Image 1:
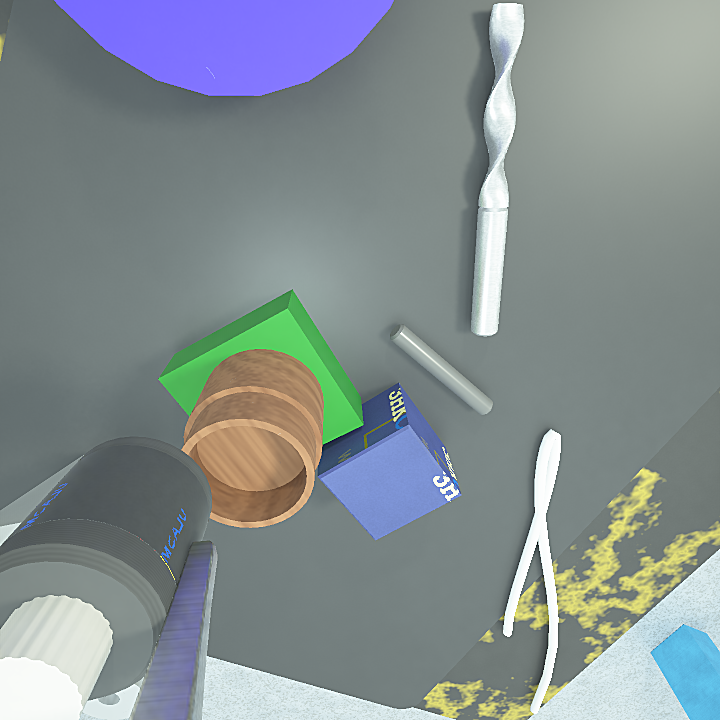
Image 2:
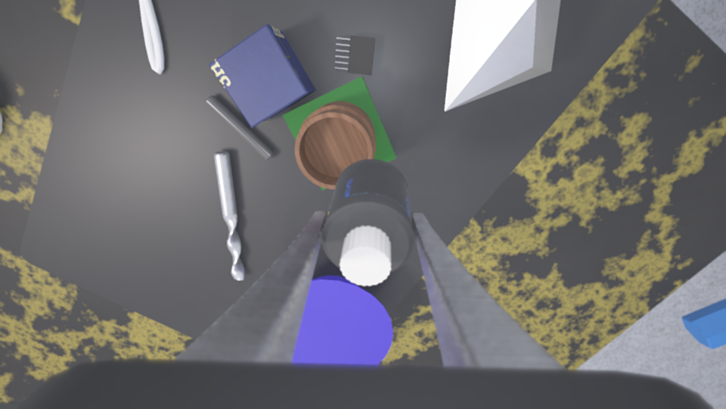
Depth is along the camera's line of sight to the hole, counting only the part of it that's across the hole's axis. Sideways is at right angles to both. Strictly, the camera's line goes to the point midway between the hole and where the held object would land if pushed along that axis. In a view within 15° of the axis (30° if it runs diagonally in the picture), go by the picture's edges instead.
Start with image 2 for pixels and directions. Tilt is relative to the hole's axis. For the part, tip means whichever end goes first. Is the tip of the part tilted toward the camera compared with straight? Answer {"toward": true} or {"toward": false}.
{"toward": true}
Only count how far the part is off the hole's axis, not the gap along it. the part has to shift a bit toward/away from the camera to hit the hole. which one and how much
toward, 10 mm
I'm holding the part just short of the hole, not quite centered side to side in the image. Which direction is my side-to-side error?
Rightward.
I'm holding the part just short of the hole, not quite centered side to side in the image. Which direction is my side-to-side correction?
Leftward.
